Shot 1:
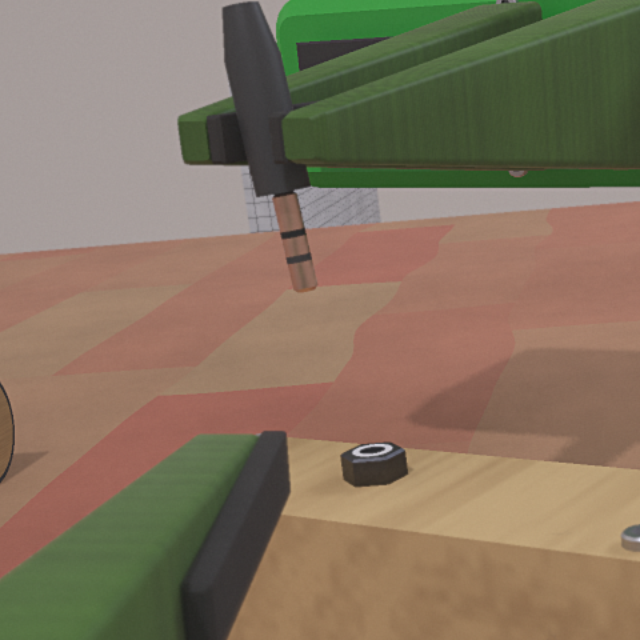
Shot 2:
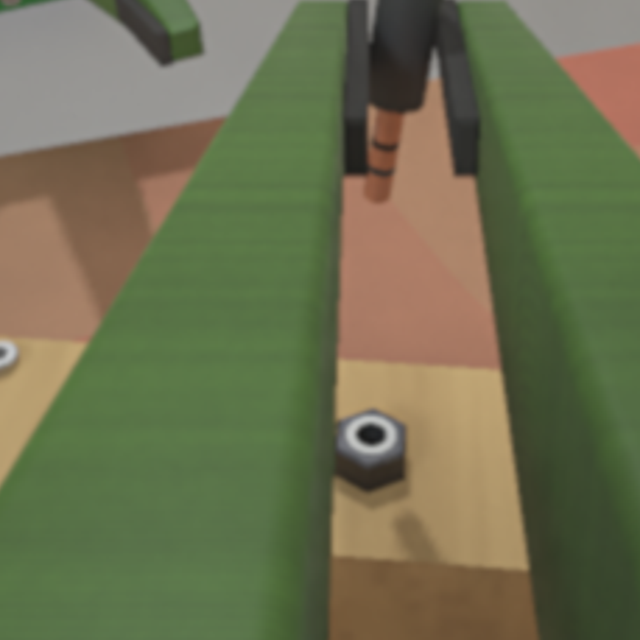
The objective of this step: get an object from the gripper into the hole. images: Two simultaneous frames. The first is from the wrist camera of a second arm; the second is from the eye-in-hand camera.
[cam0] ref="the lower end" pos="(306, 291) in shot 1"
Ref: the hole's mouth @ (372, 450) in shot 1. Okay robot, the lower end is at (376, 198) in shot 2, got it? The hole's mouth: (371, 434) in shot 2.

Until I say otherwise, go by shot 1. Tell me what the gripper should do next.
Tilt the object's back end 5° right and 4° closer to the camera, pivoting on its lower end. Move the object 6.4 mm right and 8.9 mm farther from the camera. Then slide it straight in.

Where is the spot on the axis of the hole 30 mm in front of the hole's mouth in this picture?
(347, 256)

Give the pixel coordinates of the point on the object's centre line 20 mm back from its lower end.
(273, 148)

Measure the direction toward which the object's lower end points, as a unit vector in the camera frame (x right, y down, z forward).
[0.19, 0.96, 0.22]

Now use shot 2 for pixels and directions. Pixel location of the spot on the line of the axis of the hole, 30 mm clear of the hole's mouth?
(379, 228)

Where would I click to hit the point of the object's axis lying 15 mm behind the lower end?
(394, 91)

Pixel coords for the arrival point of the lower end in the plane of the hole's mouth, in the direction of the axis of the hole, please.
(369, 373)

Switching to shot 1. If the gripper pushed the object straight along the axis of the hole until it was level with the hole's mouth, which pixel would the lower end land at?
(331, 472)
